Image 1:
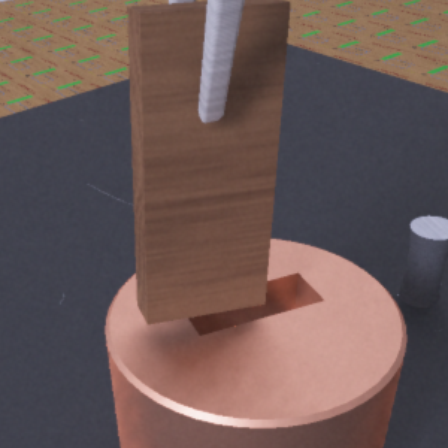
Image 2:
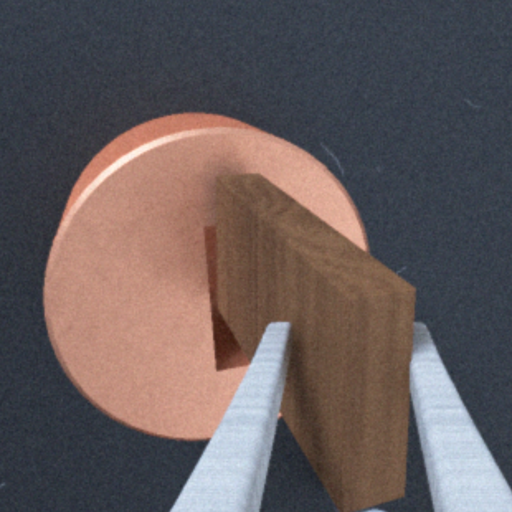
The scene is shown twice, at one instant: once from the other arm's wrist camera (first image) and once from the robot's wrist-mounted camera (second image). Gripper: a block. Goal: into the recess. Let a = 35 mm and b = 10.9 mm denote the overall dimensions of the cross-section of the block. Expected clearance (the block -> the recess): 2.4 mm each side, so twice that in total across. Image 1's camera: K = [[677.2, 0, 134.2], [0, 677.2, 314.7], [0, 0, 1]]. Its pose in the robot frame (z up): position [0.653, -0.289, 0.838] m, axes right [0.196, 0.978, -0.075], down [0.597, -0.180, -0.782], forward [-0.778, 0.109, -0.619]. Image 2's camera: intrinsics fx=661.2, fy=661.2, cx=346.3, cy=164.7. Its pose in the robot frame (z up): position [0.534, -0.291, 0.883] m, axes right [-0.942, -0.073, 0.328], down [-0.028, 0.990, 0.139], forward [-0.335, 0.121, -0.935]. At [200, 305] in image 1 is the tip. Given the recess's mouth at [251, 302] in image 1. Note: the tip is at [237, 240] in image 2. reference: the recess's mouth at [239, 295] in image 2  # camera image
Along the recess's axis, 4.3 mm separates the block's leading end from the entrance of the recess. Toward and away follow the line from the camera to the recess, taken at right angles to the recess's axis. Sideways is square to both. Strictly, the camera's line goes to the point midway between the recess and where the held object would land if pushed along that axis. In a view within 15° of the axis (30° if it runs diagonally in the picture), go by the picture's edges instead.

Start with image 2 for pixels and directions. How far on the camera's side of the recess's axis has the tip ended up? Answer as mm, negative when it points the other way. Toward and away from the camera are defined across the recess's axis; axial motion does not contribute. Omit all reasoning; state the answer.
+15

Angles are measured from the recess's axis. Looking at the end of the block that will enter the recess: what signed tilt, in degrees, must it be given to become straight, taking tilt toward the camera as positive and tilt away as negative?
-6°

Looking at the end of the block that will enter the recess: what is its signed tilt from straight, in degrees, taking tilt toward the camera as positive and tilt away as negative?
6°

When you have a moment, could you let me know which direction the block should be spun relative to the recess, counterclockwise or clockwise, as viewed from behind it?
Counterclockwise

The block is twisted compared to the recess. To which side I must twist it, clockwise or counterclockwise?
Counterclockwise

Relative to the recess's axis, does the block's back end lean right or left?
right

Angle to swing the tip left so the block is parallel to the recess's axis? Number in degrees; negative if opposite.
-3
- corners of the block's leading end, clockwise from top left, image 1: [137, 305], [249, 286], [265, 304], [147, 325]
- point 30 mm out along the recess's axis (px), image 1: [255, 214]
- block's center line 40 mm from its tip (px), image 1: [204, 171]
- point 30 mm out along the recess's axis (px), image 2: [263, 339]
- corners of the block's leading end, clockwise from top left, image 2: [215, 175], [258, 172], [258, 301], [217, 308]
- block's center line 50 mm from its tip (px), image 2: [307, 322]
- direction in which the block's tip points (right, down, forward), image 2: [-0.41, -0.20, 0.89]
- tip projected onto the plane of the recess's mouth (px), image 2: [235, 236]
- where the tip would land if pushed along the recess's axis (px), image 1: [201, 316]

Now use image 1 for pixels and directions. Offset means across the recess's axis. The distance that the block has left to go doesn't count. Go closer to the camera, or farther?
Farther.

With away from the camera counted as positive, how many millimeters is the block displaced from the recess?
-7 mm
